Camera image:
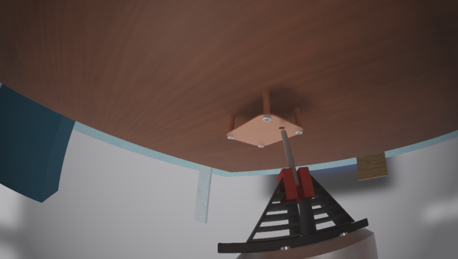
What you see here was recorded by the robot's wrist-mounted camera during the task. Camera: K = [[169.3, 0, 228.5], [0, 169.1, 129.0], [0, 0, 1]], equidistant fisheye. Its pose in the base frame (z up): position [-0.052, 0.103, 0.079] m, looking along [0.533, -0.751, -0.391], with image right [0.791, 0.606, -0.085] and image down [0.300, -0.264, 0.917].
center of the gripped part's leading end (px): (283, 130)

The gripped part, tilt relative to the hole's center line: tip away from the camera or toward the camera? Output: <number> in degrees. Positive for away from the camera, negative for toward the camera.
15

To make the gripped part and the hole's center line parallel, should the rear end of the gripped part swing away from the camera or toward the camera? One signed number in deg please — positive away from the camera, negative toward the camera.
15

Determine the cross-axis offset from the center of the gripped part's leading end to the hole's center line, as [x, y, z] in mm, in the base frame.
[1.5, -2.0, 0.0]
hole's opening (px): (281, 128)
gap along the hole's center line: 0.003 m
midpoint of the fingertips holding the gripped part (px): (292, 172)
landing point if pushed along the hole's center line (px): (282, 126)

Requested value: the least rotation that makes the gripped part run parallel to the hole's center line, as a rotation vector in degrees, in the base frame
[17, 7, 0]

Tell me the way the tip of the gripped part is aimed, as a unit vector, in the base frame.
[0.12, -0.29, -0.95]
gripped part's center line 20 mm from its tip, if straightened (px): (283, 154)

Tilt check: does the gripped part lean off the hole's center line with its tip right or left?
left

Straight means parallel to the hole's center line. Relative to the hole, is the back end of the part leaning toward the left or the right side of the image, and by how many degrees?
Toward the right side, 10 degrees
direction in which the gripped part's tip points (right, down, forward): [-0.01, -0.76, 0.65]
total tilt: 18°
